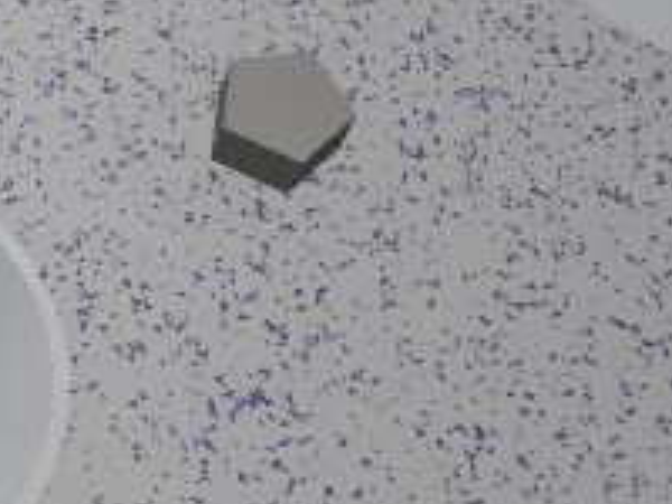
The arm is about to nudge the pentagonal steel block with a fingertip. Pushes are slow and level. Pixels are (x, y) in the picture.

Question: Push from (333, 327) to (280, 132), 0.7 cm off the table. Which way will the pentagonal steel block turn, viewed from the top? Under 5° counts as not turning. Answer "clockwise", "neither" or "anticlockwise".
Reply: neither
